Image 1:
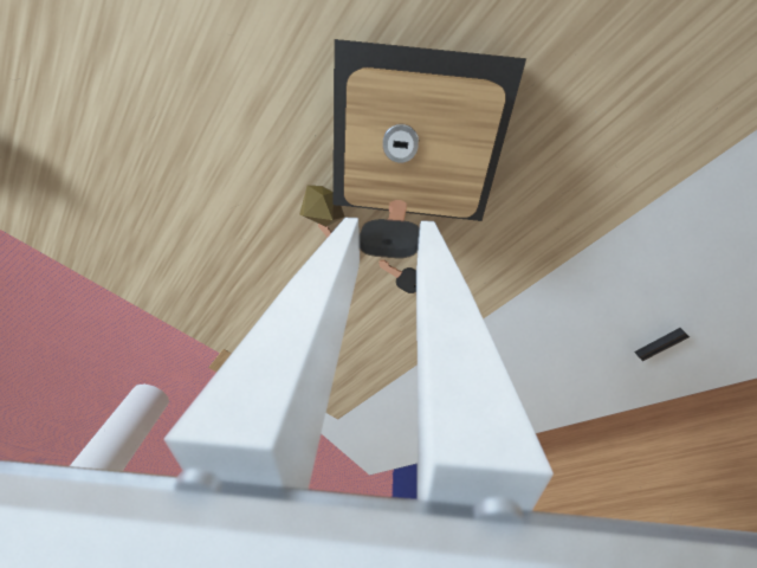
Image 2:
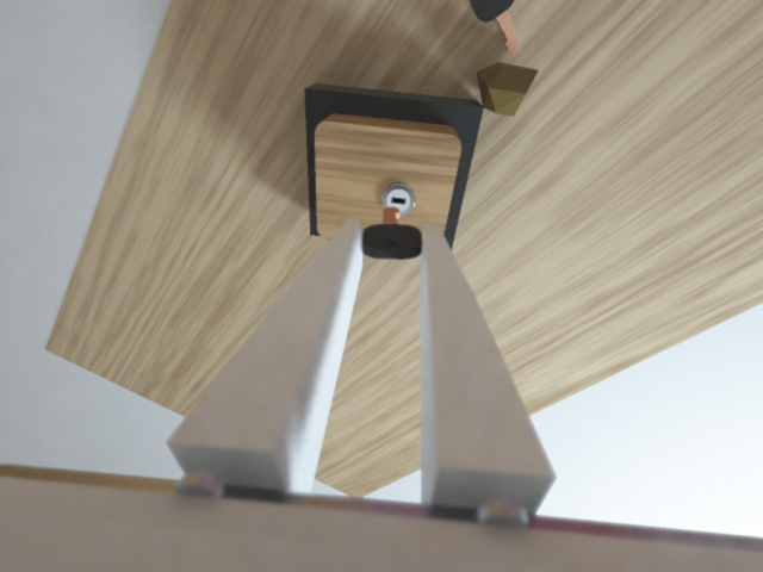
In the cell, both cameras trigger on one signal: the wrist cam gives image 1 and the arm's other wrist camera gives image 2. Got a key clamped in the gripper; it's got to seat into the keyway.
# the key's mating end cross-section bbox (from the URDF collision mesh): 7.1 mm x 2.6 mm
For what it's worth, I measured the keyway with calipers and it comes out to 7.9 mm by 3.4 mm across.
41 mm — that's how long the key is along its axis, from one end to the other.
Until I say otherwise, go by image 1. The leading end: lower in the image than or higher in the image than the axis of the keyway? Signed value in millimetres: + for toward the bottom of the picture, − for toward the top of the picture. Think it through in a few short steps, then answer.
Leading end at (398, 202), keyway at (400, 144)
Gap along the axis ≈ 44.9 mm
Pushed straight in, it lands at (401, 171)
Its miss has a component of 26.5 px toward the bottom of the picture
Scale that way ≈ 1.99 px/mm
Offset = 26.5 / 1.99 = 13.3 mm
Answer: 13.3
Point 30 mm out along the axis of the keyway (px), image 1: (398, 160)
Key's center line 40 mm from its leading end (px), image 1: (386, 251)
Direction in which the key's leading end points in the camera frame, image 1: [0.15, -0.59, 0.79]
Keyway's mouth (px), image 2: (398, 200)
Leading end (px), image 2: (391, 209)
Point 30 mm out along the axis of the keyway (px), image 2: (395, 223)
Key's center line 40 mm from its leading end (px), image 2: (392, 253)
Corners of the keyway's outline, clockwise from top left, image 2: (391, 197), (405, 198), (405, 204), (391, 202)
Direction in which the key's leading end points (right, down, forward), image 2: [0.02, -0.54, 0.84]
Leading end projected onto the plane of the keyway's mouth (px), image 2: (397, 176)
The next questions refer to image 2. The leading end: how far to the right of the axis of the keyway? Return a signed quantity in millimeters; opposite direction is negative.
-2.6
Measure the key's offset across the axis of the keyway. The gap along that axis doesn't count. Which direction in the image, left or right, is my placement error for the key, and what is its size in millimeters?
Left, 2.6 mm
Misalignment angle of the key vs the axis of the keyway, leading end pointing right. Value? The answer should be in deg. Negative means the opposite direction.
-3
